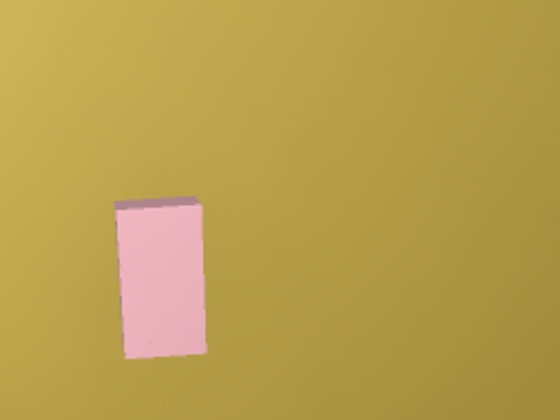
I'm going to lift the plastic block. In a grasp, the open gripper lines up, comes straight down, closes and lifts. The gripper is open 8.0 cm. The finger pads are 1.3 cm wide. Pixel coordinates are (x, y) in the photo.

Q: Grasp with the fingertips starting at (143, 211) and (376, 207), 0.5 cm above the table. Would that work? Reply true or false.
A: false
